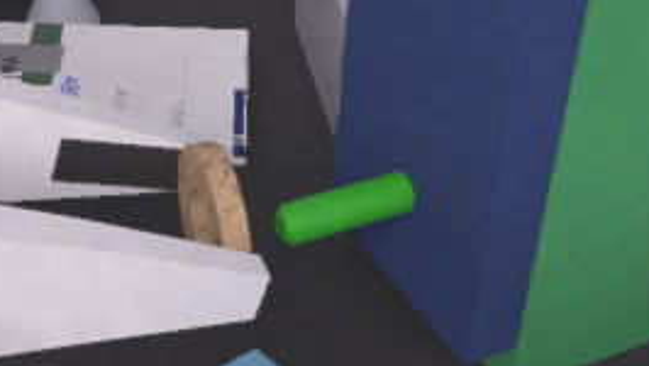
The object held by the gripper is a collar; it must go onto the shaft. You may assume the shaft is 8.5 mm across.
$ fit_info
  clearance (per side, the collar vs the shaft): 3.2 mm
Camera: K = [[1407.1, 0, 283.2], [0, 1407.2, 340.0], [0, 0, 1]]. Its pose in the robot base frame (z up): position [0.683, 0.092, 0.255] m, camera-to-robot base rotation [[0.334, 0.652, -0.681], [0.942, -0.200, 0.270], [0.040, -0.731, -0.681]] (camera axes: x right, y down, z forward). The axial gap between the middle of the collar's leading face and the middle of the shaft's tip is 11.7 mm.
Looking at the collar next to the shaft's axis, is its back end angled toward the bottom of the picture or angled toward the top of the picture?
Up
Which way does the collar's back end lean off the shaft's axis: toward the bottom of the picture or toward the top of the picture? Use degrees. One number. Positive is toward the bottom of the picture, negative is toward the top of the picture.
-5
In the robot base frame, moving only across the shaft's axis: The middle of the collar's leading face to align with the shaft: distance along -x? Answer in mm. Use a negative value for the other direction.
0
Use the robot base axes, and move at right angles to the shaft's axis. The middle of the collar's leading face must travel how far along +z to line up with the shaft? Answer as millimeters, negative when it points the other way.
-5
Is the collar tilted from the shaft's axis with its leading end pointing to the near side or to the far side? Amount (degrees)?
7 deg to the near side
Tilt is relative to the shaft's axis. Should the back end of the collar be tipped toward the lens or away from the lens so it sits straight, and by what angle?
Toward the lens, 7°
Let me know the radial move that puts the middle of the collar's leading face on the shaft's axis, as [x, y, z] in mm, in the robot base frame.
[0.0, 0.0, -4.8]
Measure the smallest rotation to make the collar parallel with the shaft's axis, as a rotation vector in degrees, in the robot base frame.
[0, 0, 8]
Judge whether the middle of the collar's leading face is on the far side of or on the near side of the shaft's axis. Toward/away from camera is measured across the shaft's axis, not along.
Near side
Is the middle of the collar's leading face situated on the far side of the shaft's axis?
No
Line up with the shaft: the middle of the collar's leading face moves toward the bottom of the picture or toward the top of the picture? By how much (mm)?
4 mm down
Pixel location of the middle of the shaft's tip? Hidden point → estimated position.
(280, 227)
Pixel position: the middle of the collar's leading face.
(227, 223)
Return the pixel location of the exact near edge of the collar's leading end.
(247, 216)
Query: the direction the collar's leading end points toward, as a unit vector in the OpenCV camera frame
[0.94, -0.20, 0.26]
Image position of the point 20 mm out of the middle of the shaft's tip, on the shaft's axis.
(188, 254)
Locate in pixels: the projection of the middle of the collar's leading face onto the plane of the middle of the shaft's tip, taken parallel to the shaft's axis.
(281, 207)
